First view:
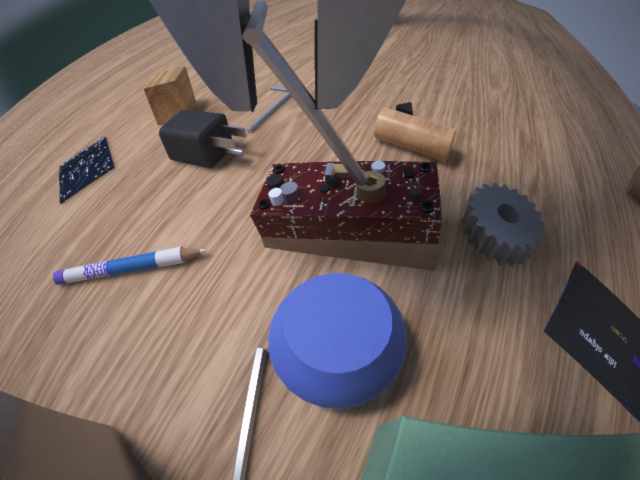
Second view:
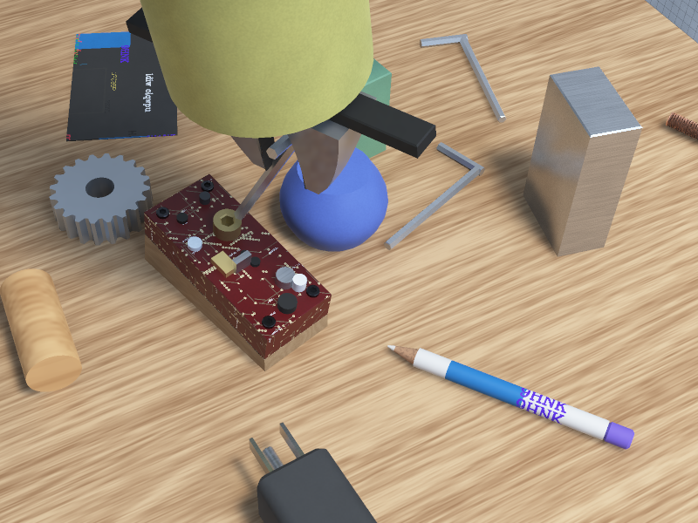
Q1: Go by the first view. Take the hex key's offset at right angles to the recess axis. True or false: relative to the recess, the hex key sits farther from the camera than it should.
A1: False

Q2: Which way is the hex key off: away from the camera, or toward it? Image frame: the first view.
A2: toward

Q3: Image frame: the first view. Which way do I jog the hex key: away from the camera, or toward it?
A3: away

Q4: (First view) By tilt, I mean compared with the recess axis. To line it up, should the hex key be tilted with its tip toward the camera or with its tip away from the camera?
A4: Tilt it 9° with its tip toward the camera.

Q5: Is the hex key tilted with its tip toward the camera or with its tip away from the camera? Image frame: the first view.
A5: It's tilted 9° with its tip away from the camera.

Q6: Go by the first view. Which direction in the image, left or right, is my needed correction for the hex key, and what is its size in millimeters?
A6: Right, 3 mm

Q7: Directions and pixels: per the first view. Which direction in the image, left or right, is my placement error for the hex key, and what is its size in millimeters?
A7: Left, 3 mm

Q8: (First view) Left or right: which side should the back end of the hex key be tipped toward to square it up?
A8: Right

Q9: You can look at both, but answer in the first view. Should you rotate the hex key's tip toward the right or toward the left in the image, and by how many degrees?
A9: Toward the left, 17°

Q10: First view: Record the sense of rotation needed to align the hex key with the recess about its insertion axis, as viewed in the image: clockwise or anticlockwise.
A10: clockwise

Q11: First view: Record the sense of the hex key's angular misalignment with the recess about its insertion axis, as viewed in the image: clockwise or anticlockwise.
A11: anticlockwise

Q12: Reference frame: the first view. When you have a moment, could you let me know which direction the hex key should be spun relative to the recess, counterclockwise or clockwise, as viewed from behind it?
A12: Clockwise
